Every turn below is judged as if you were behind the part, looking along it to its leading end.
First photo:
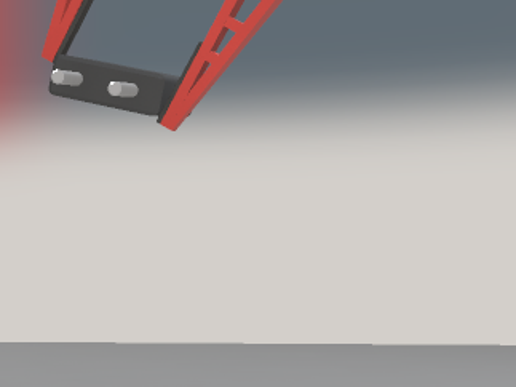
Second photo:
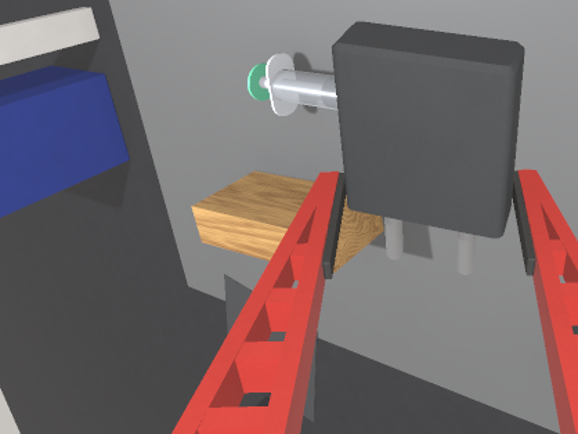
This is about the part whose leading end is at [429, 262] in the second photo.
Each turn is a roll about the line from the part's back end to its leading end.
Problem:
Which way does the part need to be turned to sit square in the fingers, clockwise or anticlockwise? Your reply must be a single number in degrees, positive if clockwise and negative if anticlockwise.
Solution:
-17
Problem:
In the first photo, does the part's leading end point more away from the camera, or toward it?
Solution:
Toward
